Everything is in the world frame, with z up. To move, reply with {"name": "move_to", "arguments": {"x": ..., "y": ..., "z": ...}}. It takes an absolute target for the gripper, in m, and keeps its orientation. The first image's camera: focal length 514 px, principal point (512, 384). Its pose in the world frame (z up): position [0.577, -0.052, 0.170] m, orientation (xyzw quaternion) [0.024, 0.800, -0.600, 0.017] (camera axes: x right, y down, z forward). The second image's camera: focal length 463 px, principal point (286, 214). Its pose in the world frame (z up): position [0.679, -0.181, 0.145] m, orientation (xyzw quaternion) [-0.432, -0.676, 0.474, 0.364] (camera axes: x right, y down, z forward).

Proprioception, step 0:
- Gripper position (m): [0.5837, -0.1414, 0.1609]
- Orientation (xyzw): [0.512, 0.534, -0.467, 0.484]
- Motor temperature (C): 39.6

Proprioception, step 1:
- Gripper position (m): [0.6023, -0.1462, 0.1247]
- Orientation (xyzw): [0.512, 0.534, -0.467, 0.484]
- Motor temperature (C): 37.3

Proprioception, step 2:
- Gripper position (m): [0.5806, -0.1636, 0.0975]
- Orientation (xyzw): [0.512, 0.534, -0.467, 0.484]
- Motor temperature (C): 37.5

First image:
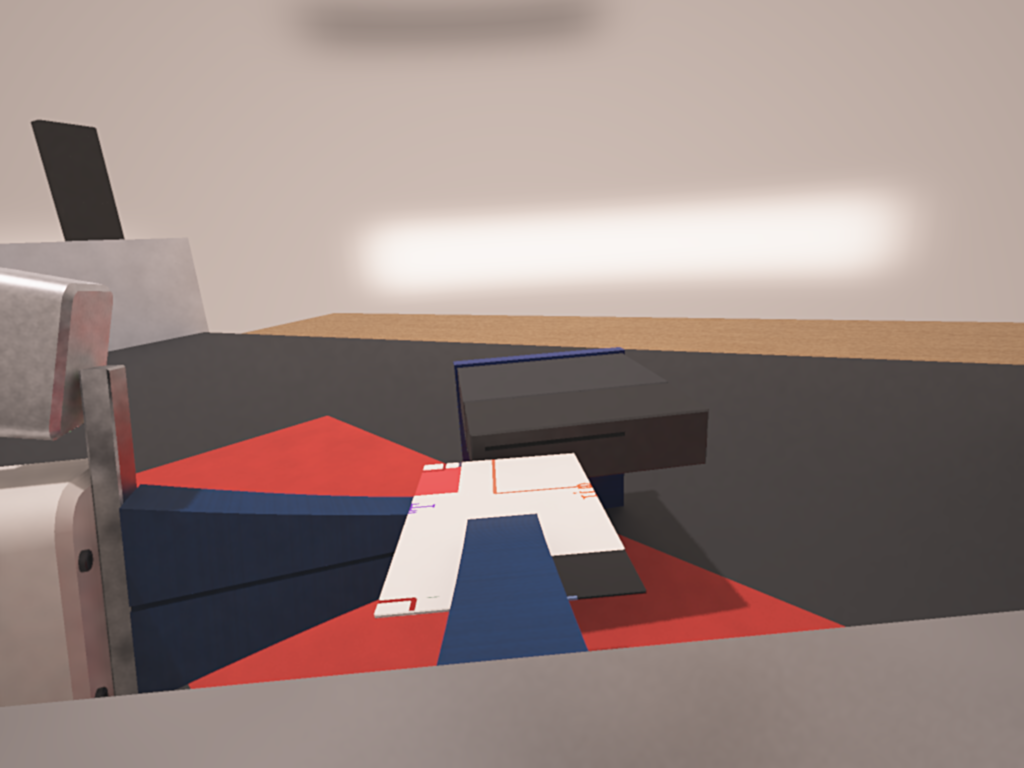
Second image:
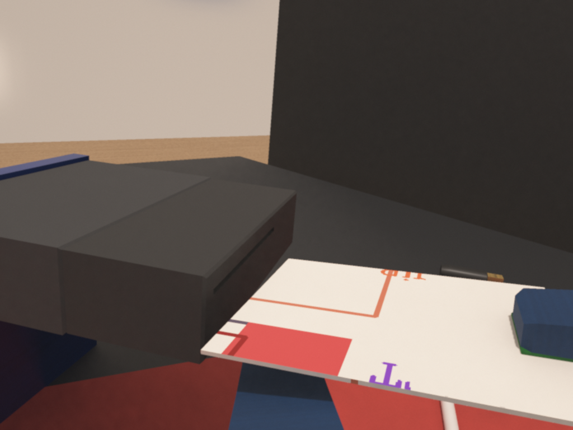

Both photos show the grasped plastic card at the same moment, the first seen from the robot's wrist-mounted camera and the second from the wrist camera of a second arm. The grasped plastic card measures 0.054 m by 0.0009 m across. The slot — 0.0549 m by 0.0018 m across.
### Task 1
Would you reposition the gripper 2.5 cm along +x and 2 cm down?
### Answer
{"name": "move_to", "arguments": {"x": 0.6056, "y": -0.1636, "z": 0.0775}}

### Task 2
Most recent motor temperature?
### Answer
37.5 C

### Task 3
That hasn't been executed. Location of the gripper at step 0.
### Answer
[0.5837, -0.1414, 0.1609]

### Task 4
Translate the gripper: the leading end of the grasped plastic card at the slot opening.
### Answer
{"name": "move_to", "arguments": {"x": 0.5589, "y": -0.1753, "z": 0.0987}}
